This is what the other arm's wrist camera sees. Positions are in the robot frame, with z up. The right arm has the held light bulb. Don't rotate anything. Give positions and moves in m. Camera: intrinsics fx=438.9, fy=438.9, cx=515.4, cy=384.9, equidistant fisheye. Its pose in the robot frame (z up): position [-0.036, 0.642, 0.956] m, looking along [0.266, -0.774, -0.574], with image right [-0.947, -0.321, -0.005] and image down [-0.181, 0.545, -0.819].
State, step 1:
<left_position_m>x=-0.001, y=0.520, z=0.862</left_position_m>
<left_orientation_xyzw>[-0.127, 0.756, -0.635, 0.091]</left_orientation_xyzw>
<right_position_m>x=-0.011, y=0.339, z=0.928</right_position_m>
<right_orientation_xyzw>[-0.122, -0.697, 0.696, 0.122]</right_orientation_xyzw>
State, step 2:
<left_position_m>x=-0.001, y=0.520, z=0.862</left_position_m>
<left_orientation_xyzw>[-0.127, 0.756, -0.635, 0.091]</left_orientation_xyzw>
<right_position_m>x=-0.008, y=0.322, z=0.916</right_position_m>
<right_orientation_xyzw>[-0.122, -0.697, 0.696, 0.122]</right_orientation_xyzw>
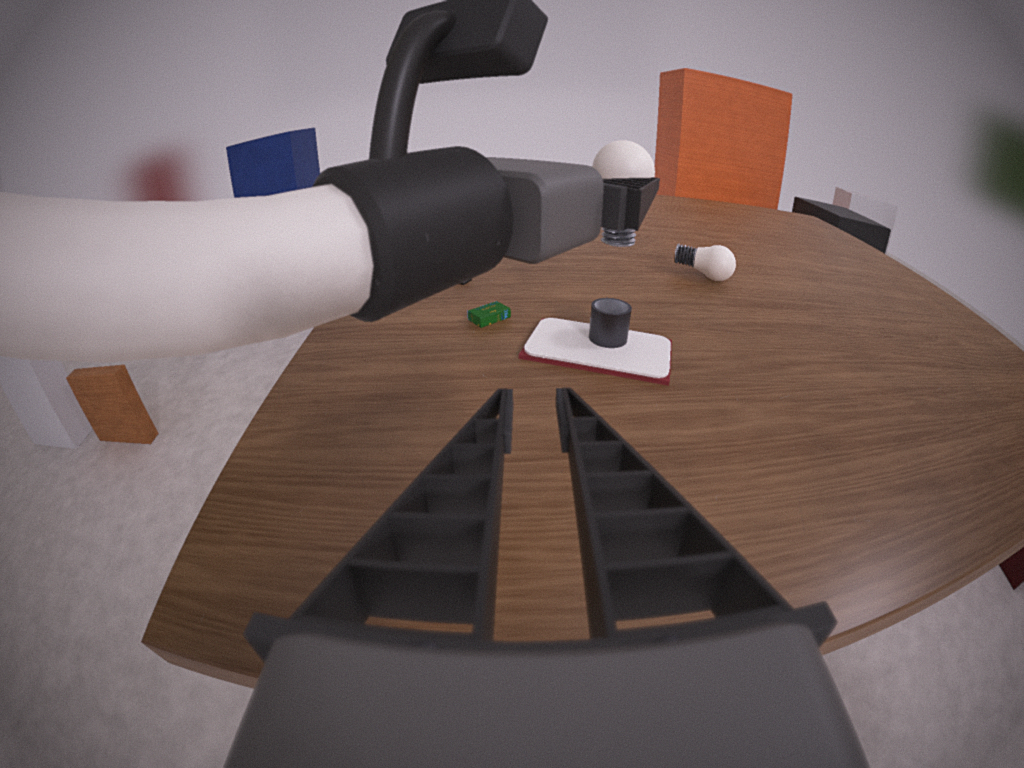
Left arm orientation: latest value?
[-0.127, 0.756, -0.635, 0.091]
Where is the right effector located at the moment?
x=-0.008, y=0.322, z=0.916
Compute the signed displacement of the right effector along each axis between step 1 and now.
x=0.003, y=-0.017, z=-0.012
